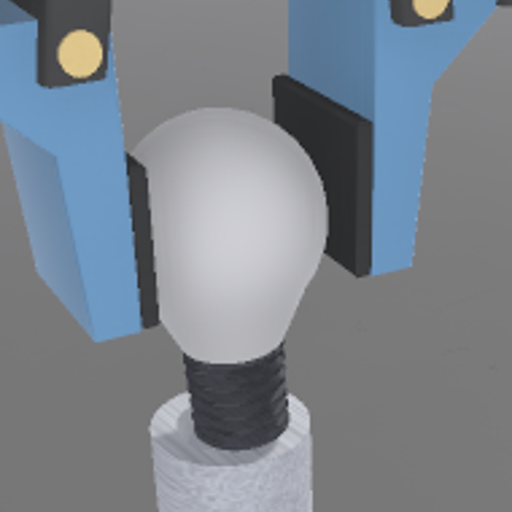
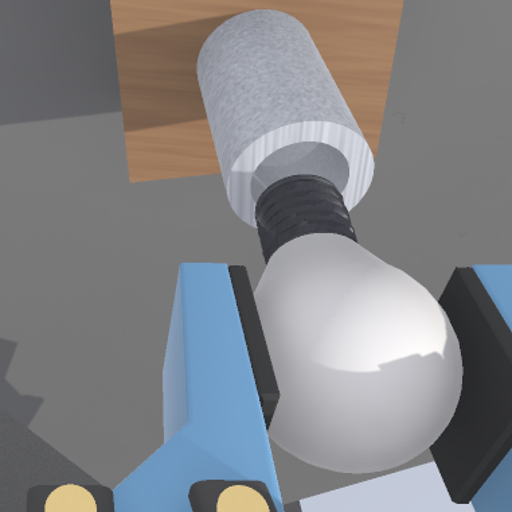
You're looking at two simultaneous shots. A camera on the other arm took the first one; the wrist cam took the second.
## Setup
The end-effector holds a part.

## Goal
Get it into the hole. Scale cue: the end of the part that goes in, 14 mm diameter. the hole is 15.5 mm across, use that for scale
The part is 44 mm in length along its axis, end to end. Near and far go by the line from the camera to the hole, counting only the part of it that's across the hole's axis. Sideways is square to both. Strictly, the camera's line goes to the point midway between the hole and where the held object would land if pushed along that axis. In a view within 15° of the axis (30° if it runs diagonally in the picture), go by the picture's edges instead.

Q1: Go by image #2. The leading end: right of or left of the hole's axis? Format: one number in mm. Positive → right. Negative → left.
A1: -1.6

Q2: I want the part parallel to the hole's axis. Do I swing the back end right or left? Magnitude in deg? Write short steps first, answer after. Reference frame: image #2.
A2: Leading end at (297, 205)
30 mm back along its center line: (340, 356)
If it were straight, that would be at (351, 355)
The difference has a component of 10.7 px left
At about 8.05 px/mm, that's 10.7 / 8.05 = 1.3 mm
Its back end leans asin(1.3 / 30) = 2° that way, so its leading end points right
=> right, 2°

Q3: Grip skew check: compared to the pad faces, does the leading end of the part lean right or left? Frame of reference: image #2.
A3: right

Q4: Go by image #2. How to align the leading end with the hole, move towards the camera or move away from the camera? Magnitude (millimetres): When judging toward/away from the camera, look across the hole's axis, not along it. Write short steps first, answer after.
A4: Image #2: leading end at (297, 205), hole at (299, 181)
Image #1: leading end at (241, 425), hole at (229, 422)
Let g be the gap along the axis, d the offset away from image #2's camera, and s the offset to the right in image #2
s ≈ -1.6 mm
In image #2 it looks 3.6 mm out along the axis: 0.67 g + 0.74 d + 0.01 s = 3.6
In image #1 it looks -0.5 mm out along the axis: 0.86 g - 0.33 d + 0.39 s = -0.5
Solving: g = 1.5 mm, d = 3.5 mm
=> towards, 3.5 mm
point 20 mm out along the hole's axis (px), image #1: (221, 294)
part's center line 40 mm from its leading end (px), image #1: (211, 149)
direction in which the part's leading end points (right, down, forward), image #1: [0.09, 0.80, 0.59]
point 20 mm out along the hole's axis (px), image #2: (333, 271)
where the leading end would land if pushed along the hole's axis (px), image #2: (295, 199)
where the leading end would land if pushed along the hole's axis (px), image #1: (242, 434)
